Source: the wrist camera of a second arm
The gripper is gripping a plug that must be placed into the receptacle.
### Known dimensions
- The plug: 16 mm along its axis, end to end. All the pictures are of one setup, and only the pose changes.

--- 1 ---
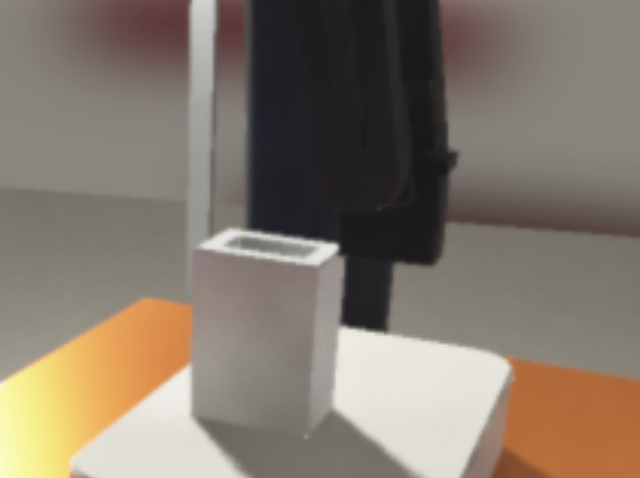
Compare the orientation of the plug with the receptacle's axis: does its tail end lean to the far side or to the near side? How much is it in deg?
1° to the far side
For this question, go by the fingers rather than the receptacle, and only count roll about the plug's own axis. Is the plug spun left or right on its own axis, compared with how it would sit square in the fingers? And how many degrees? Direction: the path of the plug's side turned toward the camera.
8° right
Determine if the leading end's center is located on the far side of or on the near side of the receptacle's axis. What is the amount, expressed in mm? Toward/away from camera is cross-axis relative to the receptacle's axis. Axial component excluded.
20 mm to the near side
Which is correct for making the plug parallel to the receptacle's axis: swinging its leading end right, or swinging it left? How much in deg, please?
2° left

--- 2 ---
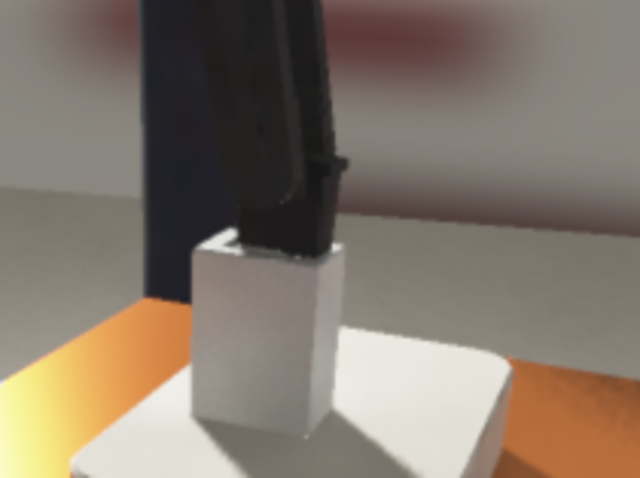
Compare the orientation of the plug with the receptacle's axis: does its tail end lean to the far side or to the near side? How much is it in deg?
1° to the far side
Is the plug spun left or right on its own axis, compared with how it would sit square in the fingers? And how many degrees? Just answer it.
3° left
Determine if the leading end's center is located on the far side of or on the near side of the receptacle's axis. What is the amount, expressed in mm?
1 mm to the near side
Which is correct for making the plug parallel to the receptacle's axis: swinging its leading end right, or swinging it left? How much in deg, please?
3° right

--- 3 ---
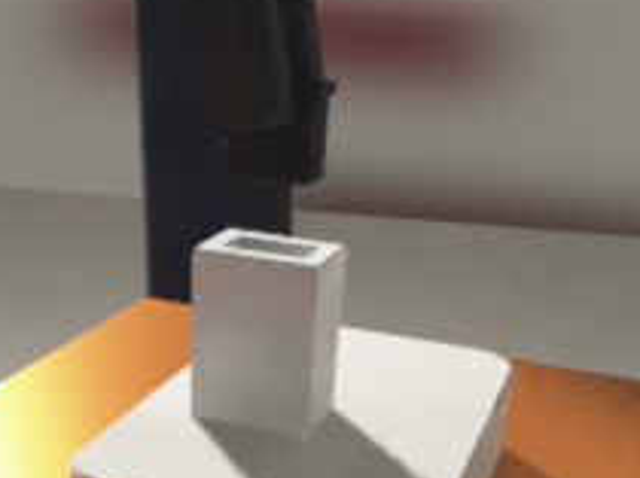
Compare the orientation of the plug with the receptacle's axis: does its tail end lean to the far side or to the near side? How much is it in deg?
0°
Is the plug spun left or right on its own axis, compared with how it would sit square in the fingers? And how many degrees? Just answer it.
0°
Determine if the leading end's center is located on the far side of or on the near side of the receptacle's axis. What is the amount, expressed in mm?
0 mm
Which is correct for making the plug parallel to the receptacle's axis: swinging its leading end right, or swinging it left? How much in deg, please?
0°

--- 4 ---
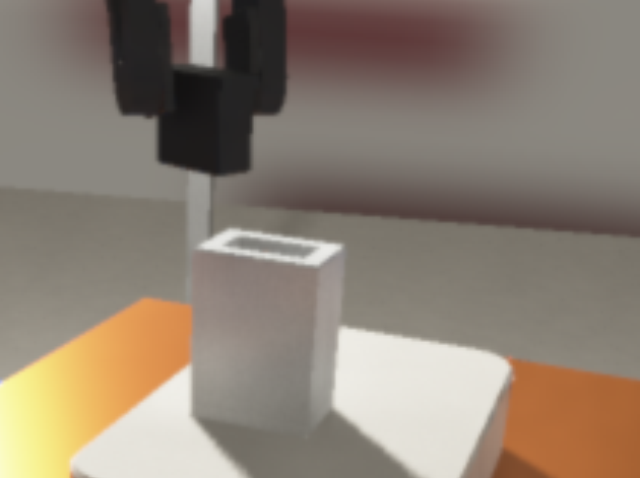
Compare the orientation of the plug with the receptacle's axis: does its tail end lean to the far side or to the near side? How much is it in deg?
0°
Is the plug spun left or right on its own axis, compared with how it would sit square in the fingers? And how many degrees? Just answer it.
26° right
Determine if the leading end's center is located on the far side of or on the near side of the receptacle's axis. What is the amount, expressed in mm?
4 mm to the far side
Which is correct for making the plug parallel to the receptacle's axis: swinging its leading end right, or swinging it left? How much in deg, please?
0°

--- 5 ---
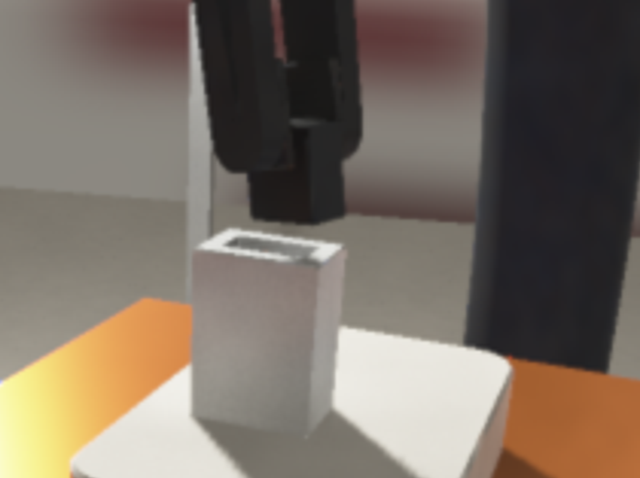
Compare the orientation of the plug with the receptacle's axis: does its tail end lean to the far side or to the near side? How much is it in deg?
3° to the far side
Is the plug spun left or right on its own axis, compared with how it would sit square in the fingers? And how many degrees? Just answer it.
0°
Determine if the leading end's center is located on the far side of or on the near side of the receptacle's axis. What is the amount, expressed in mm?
3 mm to the near side
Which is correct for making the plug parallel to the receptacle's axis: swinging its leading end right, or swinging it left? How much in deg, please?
8° left

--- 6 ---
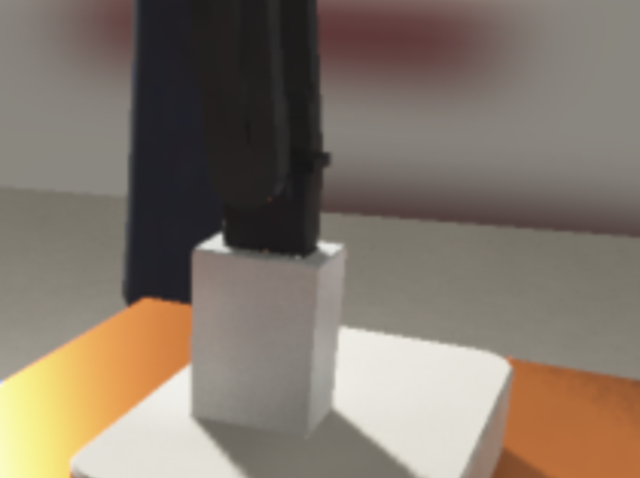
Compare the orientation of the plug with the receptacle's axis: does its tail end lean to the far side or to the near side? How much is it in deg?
0°
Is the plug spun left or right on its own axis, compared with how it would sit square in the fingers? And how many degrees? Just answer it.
0°
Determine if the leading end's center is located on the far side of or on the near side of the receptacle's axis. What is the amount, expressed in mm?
0 mm
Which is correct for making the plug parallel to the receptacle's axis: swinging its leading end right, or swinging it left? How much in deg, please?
0°
